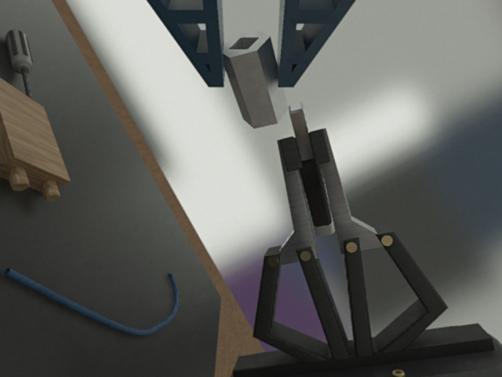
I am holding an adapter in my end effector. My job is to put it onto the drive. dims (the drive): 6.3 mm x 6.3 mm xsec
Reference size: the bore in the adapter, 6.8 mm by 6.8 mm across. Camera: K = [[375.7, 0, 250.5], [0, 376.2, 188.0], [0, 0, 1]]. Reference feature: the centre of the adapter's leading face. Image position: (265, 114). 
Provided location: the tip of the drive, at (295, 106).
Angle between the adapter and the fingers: 16.8 degrees
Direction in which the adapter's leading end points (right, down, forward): [0.28, 0.68, 0.68]
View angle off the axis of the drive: 57.1 degrees
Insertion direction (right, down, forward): [0.28, 0.68, 0.68]
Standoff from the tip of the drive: 24 mm
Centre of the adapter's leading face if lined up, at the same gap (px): (283, 55)
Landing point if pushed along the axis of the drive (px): (282, 168)
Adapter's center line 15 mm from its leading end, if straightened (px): (253, 73)
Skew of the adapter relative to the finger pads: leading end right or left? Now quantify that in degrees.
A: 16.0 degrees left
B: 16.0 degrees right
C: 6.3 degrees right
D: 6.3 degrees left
B
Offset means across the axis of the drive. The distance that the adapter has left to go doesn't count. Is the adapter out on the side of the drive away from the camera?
No
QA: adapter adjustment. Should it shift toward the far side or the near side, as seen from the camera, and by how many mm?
Far side, 37 mm
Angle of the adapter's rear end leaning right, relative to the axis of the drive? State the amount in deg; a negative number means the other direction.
0.0
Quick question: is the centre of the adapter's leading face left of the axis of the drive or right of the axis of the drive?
Left
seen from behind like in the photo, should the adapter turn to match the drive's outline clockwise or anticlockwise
anticlockwise
